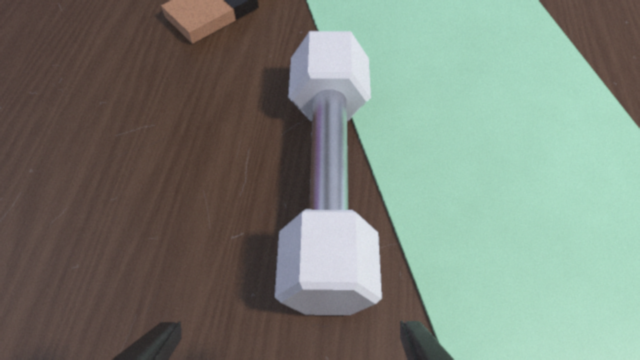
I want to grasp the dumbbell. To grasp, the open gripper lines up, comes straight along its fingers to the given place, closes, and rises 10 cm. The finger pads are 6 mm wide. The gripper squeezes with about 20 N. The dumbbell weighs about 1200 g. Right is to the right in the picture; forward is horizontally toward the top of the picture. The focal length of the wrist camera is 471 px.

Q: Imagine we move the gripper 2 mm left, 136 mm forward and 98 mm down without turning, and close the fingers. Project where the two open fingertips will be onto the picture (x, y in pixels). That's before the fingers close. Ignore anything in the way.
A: [249, 157] and [358, 157]

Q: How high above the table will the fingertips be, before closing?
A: 25 mm

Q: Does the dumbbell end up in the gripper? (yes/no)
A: yes

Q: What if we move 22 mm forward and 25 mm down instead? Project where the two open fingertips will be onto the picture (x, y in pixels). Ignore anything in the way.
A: [206, 290] and [386, 289]

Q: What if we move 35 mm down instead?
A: [204, 352] and [387, 352]
